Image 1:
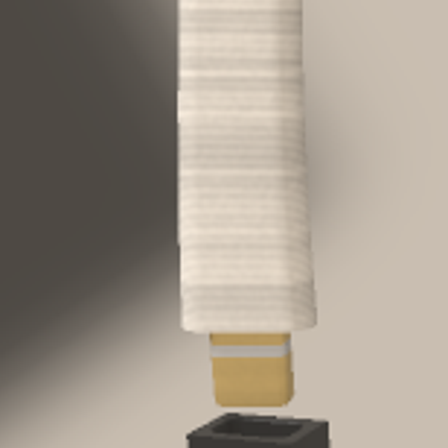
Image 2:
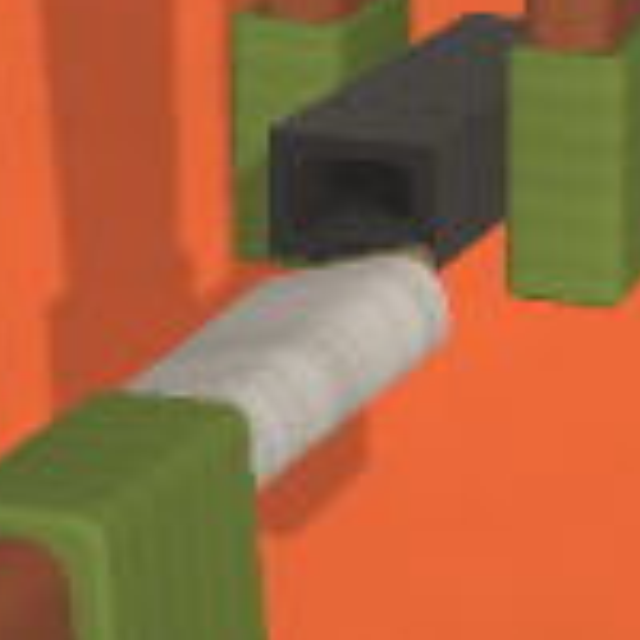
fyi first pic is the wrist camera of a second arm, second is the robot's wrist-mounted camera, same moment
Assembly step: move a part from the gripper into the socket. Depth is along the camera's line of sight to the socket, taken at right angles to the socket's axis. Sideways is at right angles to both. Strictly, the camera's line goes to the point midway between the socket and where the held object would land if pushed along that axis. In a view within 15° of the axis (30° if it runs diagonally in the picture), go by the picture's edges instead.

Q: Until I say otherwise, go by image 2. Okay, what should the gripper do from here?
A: Twist the part 15.8° clockwise, as seen from its back end. Move the part 2.3 mm left and 4.8 mm up in the image. Then guide it straight in.
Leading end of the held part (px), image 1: (255, 400)
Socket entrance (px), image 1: (257, 427)
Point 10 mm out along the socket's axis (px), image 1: (249, 314)
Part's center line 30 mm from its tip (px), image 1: (240, 63)
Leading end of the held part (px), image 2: (385, 287)
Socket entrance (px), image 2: (350, 202)
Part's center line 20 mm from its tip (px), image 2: (262, 382)
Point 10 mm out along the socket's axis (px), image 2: (290, 243)
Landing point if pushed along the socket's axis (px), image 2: (391, 282)
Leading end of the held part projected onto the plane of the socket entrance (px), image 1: (256, 412)
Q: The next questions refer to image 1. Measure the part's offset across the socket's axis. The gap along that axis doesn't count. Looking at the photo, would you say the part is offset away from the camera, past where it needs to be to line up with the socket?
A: Yes
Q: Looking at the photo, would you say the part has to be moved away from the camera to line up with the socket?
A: No
